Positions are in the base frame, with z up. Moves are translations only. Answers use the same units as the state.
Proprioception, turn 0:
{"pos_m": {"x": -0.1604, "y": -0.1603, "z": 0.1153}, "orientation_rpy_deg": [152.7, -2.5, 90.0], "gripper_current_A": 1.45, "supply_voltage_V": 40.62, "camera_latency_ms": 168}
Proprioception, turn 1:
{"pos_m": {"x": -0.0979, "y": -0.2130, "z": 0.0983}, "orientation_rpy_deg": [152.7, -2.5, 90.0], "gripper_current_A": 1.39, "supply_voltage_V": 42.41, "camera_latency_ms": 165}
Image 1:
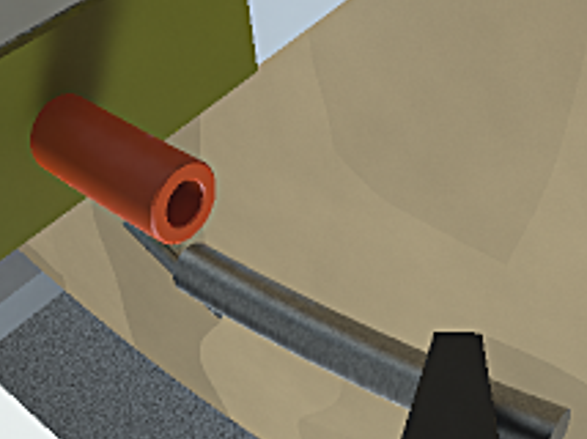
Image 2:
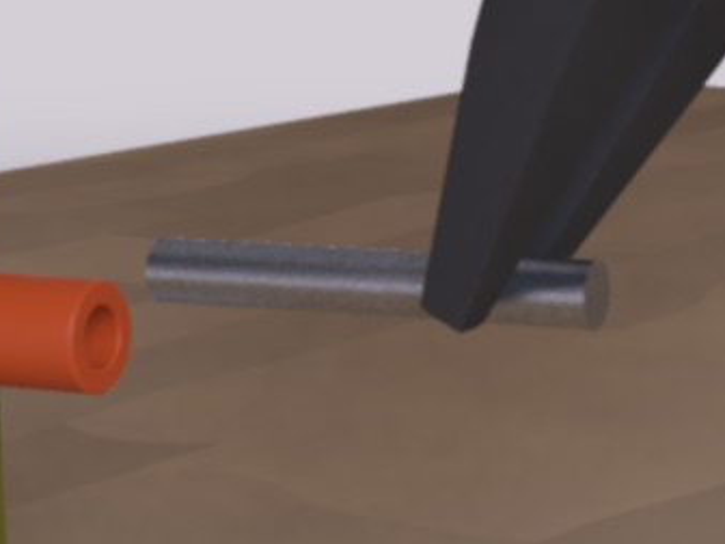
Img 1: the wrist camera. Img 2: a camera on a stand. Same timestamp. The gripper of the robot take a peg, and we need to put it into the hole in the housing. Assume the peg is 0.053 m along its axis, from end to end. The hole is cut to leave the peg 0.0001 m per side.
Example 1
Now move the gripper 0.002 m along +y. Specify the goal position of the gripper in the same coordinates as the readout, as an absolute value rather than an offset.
{"x": -0.0979, "y": -0.2110, "z": 0.0983}

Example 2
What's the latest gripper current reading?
1.39 A

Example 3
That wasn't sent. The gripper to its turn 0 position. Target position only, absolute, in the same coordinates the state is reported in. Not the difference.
{"x": -0.1604, "y": -0.1603, "z": 0.1153}
